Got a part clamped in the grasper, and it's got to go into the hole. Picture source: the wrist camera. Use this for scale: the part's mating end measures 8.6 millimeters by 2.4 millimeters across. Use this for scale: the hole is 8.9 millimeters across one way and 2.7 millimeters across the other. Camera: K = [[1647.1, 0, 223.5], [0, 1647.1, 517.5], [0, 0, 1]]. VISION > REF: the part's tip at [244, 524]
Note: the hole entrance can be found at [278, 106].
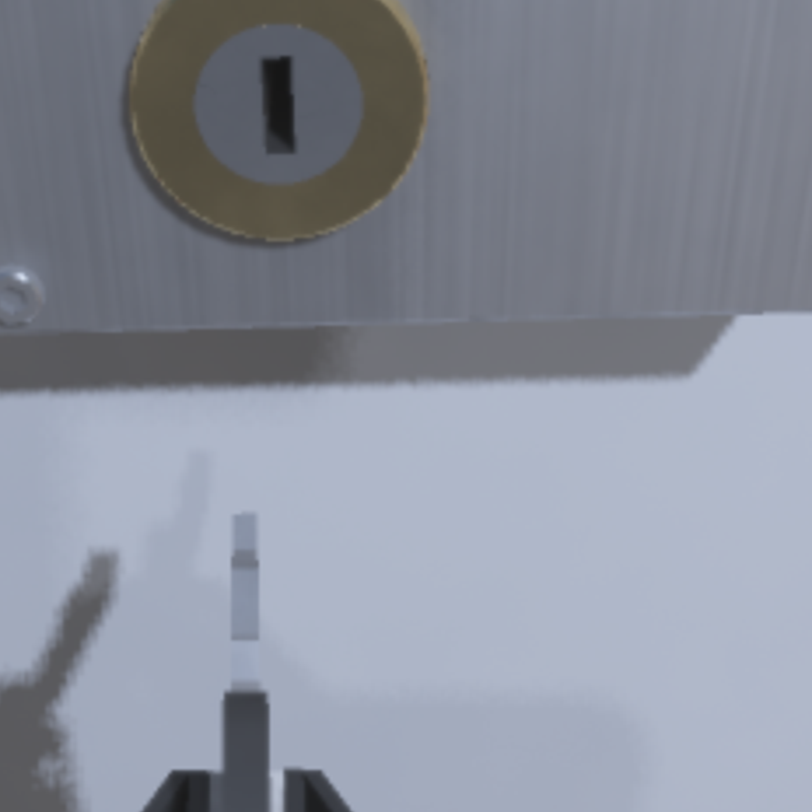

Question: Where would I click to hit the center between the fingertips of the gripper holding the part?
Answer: [246, 791]
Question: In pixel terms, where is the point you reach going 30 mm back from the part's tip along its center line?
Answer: [246, 746]
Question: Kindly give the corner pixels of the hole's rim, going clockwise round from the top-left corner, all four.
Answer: [260, 57], [291, 56], [295, 153], [265, 154]
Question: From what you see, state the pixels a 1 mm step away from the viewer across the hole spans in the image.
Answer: 10.9
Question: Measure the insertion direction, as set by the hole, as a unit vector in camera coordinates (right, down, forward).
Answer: [0.06, -0.60, 0.80]
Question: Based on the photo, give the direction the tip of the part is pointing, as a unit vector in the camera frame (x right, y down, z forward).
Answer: [0.01, -0.60, 0.80]
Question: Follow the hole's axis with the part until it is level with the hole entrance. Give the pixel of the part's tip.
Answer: [249, 465]
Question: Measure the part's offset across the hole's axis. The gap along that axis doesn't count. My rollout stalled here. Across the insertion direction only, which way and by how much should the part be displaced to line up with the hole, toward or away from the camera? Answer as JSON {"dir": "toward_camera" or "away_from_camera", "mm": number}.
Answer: {"dir": "toward_camera", "mm": 38.2}
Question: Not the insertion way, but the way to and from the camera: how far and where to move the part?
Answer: 38.2 mm closer to the camera
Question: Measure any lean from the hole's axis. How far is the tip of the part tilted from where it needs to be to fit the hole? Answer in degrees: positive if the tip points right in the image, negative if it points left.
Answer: -3°
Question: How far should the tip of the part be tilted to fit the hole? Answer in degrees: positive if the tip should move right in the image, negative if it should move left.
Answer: +3°
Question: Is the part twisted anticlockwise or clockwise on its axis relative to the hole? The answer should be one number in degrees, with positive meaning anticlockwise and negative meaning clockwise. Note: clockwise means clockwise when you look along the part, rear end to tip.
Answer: -3
